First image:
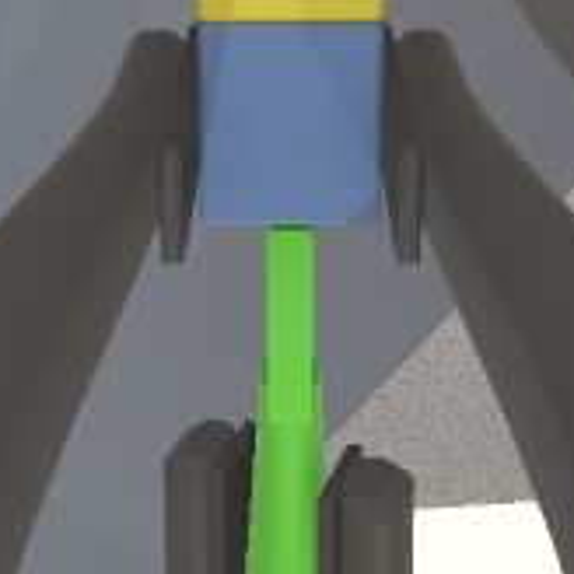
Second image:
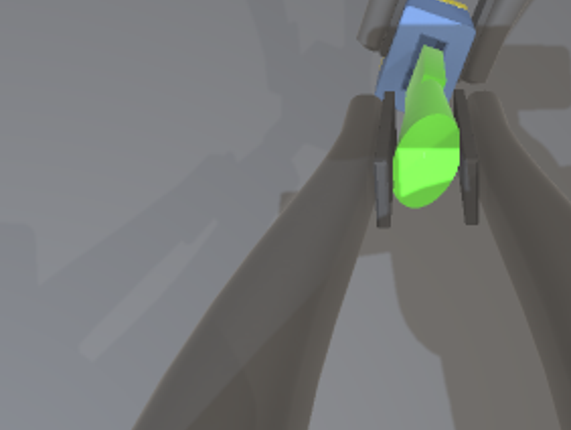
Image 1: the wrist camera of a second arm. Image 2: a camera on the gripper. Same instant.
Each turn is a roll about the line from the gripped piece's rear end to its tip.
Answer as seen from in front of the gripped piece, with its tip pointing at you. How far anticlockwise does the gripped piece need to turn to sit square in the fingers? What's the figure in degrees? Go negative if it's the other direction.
-21.0
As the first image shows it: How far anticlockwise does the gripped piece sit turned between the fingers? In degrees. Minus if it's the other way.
+21.0
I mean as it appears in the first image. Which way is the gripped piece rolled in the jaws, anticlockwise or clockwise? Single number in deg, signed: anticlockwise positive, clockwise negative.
+21.0
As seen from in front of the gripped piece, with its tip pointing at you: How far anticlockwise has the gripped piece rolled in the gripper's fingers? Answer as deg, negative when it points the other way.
+21.0
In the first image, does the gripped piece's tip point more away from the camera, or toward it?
toward
